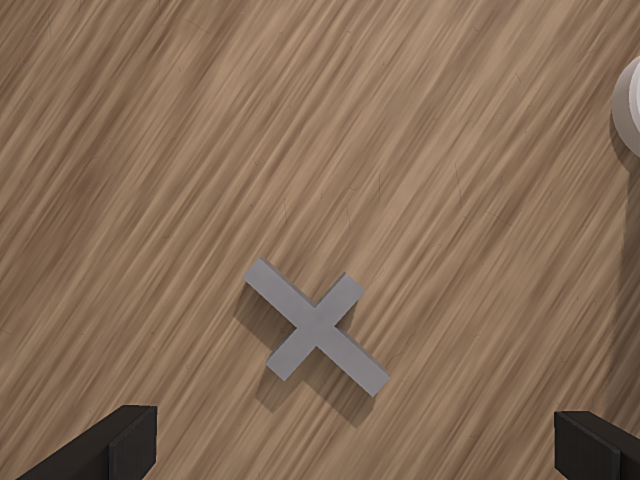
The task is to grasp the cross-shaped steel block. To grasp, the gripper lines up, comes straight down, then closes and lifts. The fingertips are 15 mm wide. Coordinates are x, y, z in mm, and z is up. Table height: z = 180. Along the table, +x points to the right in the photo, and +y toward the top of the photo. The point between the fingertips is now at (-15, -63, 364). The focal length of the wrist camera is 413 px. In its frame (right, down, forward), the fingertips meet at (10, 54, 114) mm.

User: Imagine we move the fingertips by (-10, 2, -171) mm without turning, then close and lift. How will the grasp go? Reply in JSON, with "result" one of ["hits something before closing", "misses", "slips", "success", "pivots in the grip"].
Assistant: {"result": "success"}

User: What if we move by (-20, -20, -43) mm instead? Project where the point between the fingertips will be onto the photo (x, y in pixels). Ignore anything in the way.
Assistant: (291, 438)

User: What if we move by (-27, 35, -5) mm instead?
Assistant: (260, 306)

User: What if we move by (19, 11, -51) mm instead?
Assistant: (391, 353)
